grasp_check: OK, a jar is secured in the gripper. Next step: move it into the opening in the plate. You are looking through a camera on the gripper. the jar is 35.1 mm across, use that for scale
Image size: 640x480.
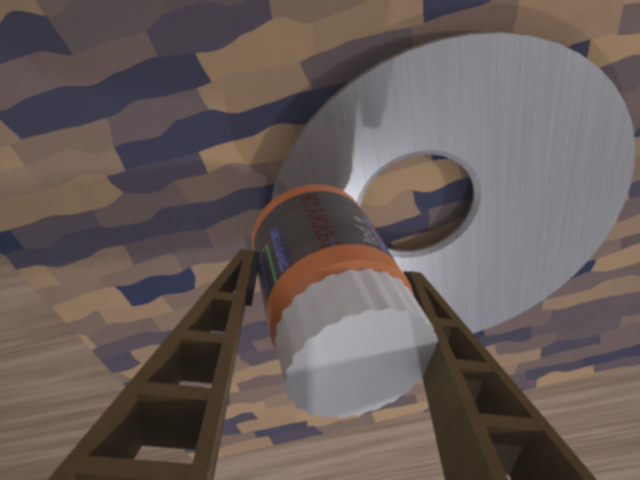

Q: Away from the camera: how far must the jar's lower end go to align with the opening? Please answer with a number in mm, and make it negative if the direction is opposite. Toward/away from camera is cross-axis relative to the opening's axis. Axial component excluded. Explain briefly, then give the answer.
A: Leading end at (308, 232), opening at (417, 208)
Gap along the axis ≈ 16.3 mm
Pushed straight in, it lands at (305, 204)
Its miss has a component of 39.1 px towards the camera
Scale that way ≈ 2.39 px/mm
Offset = 39.1 / 2.39 = 16.4 mm
=> 16.4
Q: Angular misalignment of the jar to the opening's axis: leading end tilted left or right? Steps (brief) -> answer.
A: Leading end at (308, 232)
50 mm back along its center line: (361, 362)
If it were straight, that would be at (324, 373)
The difference has a component of 37.5 px right
At about 4.7 px/mm, that's 37.5 / 4.7 = 8.0 mm
Its rear end leans asin(8.0 / 50) = 9° that way, so its leading end points left
=> Left
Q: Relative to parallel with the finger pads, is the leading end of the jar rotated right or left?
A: Left
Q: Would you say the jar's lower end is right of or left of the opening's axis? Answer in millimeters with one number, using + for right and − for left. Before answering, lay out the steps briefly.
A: Leading end at (308, 232), opening at (417, 208)
Gap along the axis ≈ 16.3 mm
Pushed straight in, it lands at (305, 204)
Its miss has a component of 105.9 px left
Scale that way ≈ 2.92 px/mm
Offset = 105.9 / 2.92 = 36.3 mm
=> -36.3
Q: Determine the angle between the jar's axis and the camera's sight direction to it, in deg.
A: 36°
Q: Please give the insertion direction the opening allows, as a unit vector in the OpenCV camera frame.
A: [-0.09, -0.59, 0.80]
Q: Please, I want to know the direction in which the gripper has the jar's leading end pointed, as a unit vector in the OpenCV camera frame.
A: [-0.24, -0.54, 0.81]
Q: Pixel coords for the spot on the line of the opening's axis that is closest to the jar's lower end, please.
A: (432, 236)
